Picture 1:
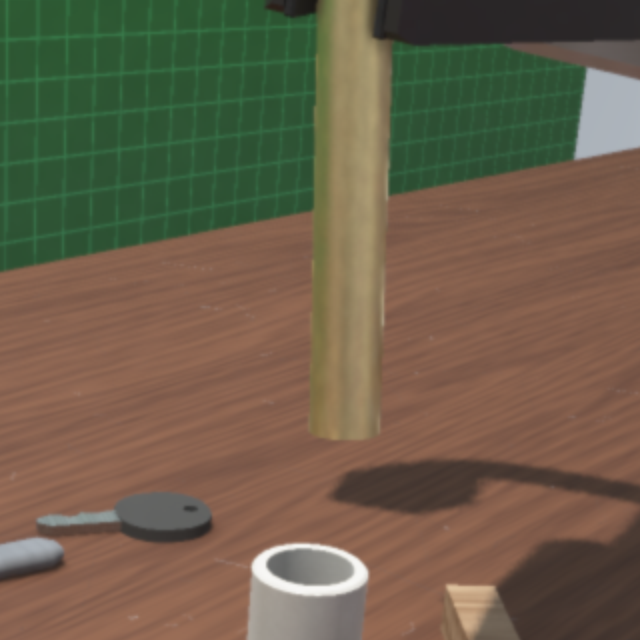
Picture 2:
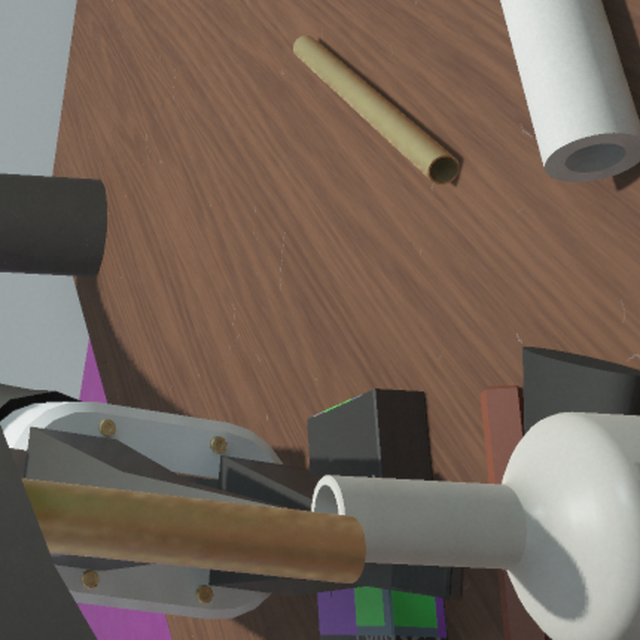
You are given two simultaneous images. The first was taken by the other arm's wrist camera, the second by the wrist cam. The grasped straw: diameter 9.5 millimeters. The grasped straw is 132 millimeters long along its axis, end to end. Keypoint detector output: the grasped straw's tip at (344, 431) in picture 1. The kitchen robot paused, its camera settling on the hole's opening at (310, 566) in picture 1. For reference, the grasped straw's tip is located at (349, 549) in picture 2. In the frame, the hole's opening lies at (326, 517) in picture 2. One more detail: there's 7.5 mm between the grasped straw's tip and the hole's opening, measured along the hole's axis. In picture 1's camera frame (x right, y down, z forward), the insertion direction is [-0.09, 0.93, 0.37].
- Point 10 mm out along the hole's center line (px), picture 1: (317, 489)
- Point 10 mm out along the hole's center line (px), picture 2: (267, 514)
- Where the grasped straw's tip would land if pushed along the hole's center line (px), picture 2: (399, 552)
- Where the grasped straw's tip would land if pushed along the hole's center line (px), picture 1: (339, 484)

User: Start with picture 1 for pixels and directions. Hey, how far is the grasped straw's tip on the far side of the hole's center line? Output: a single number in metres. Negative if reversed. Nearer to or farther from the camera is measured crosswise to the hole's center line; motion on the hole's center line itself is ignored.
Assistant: 0.0273

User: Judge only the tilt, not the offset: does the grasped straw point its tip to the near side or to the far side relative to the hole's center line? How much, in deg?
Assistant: Near side, 5.9 degrees

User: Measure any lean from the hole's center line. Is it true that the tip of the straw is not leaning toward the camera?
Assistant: No

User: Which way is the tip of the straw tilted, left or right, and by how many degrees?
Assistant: Right, 3.6 degrees

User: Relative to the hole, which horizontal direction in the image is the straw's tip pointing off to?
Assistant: Right
